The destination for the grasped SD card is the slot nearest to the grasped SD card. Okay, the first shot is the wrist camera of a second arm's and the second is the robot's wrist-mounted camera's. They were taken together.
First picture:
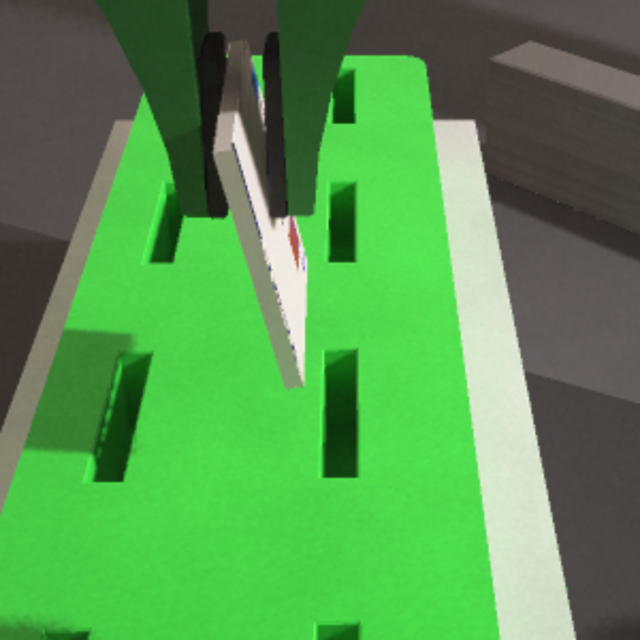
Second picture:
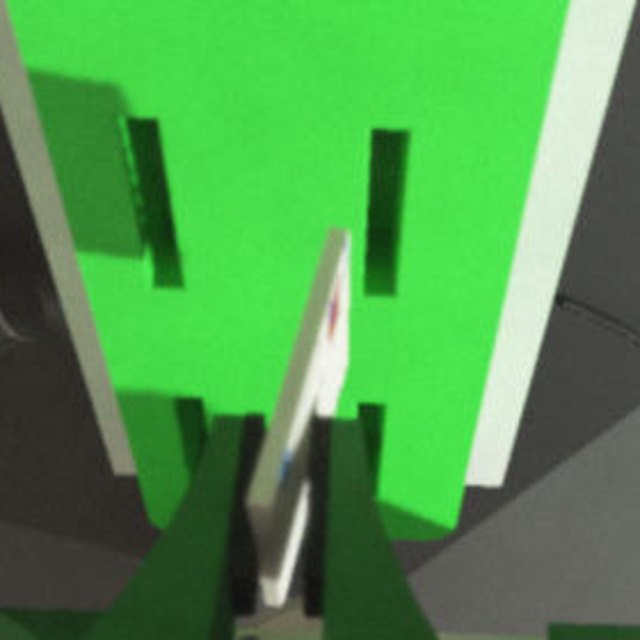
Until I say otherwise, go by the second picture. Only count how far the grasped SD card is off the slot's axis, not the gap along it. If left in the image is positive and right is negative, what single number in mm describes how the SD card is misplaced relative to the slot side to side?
+5 mm

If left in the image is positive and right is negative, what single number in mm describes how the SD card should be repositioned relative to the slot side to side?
-5 mm

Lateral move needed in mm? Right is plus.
5 mm

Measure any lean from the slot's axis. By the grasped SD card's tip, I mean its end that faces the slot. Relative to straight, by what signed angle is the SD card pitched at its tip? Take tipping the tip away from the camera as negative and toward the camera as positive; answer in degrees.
+4.8°

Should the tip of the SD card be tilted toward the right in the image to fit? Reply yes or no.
no

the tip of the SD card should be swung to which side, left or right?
left

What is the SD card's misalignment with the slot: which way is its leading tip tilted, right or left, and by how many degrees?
Right, 10.7 degrees
